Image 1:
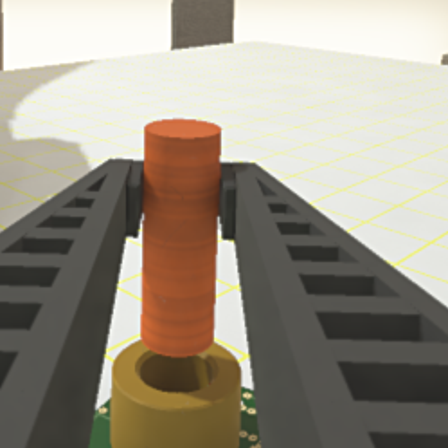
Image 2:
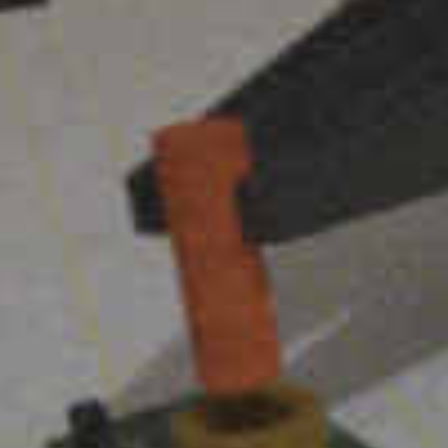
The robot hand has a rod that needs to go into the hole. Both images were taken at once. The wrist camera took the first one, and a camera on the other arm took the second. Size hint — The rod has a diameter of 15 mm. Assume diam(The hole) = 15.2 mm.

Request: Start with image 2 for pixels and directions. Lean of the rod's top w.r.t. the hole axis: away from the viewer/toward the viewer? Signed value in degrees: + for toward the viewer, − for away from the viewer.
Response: 0
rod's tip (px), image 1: (177, 335)
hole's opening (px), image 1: (176, 367)
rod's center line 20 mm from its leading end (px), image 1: (179, 241)
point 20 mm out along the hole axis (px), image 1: (178, 275)
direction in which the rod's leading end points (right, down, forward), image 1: [-0.02, 0.99, 0.15]
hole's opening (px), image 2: (246, 412)
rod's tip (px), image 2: (240, 375)
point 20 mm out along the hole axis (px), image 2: (228, 305)
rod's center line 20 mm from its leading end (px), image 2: (221, 266)
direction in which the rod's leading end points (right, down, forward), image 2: [0.09, 0.90, 0.43]
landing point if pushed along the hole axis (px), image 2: (247, 412)
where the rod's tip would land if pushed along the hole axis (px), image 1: (176, 367)

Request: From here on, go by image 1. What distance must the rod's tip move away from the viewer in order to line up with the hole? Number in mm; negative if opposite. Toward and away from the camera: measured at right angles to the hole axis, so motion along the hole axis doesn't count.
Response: 0.1
